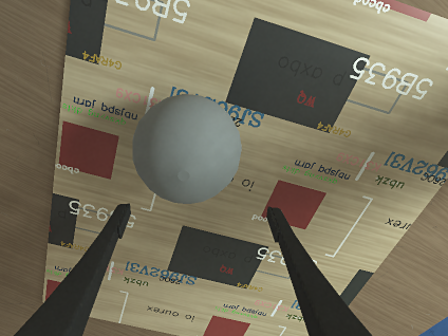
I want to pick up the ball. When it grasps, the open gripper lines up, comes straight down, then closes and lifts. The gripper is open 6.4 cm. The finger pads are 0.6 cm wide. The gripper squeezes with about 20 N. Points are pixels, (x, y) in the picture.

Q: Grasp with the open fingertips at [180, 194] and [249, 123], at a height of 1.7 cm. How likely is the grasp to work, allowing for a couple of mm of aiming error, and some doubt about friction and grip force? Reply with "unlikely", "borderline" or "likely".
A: borderline
